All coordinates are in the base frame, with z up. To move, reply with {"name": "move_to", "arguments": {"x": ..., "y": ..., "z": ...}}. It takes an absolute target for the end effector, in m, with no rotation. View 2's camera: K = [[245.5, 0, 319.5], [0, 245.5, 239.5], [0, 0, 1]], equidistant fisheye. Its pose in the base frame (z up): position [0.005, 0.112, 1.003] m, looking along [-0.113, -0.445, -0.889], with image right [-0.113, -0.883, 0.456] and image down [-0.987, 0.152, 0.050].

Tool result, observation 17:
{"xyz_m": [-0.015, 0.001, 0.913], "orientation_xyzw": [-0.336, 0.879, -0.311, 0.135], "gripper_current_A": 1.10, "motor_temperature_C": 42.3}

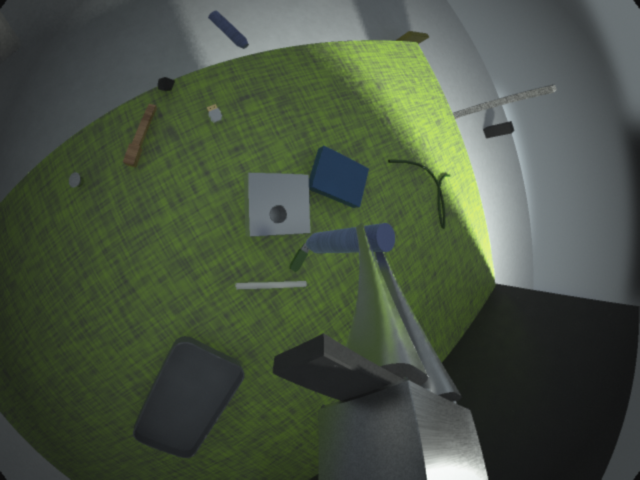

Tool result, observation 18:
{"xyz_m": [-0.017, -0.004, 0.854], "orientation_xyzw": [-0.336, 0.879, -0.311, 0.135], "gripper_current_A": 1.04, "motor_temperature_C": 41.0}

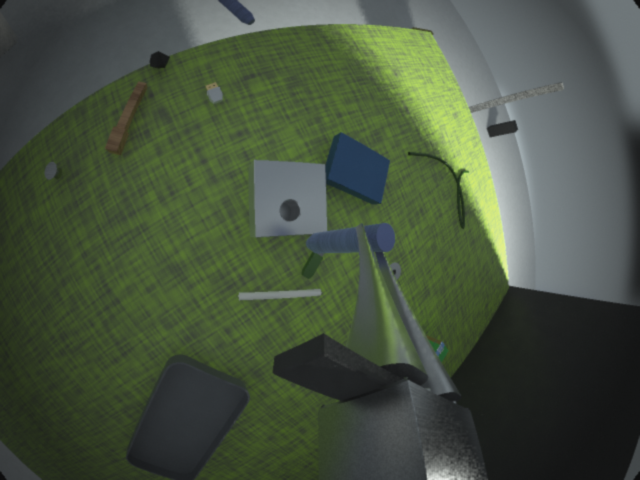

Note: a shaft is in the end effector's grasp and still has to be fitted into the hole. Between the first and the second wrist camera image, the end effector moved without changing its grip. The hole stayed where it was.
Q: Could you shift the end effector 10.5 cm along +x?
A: {"name": "move_to", "arguments": {"x": 0.088, "y": -0.004, "z": 0.854}}
